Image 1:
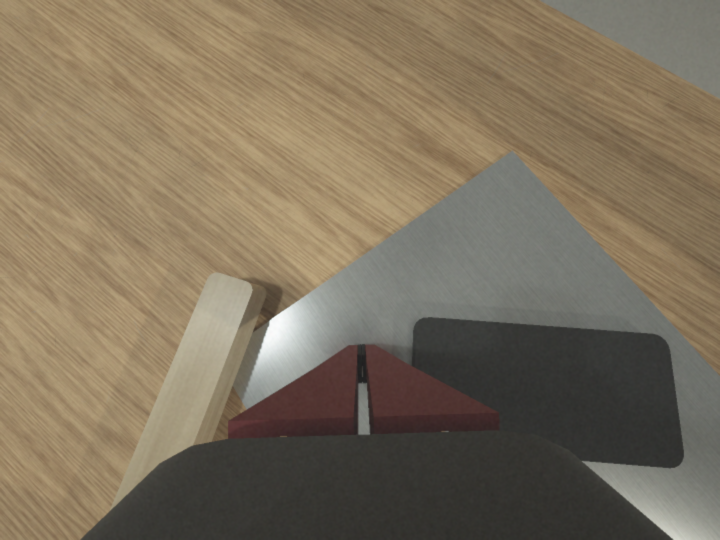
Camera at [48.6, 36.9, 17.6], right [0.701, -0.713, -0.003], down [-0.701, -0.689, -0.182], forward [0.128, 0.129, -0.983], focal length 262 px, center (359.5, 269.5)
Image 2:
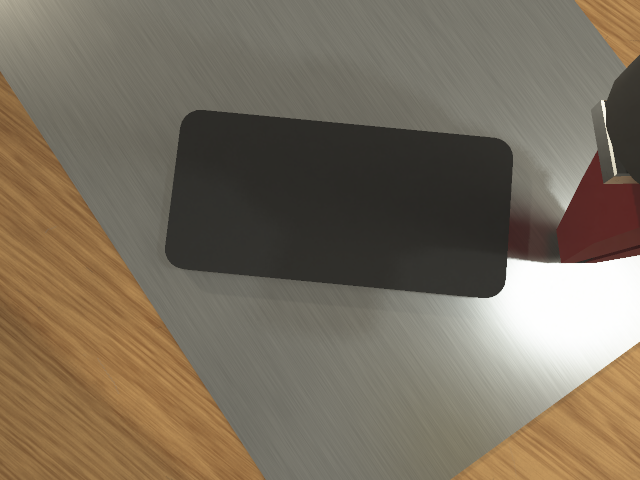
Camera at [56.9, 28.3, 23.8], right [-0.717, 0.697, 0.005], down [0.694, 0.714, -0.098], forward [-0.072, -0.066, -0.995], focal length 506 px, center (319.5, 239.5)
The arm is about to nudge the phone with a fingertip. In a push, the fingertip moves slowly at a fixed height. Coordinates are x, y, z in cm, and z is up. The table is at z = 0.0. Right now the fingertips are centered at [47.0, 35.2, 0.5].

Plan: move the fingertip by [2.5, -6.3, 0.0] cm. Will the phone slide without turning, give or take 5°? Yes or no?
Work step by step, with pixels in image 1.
The push goes from [361, 356] to [464, 402].
In image 1, it goes mostly right.
The center of mass is at [539, 386].
The push's line passes below the center of mass.
Pushing right, below the center of mass, turns it counterclockwise.
Answer: No
